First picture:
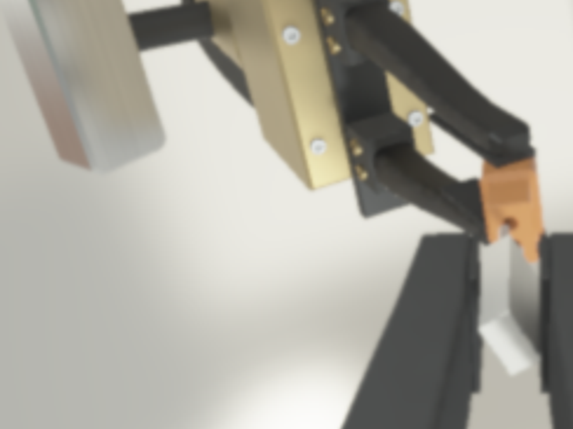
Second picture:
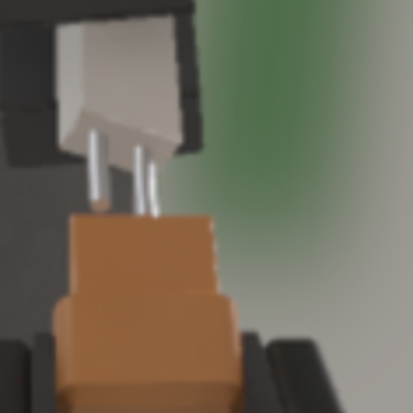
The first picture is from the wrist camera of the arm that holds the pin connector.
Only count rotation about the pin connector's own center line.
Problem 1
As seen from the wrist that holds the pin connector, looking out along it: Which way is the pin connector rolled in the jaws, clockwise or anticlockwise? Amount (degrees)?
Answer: Anticlockwise, 30 degrees
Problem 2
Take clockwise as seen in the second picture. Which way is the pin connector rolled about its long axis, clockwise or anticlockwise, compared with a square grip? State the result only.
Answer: Clockwise
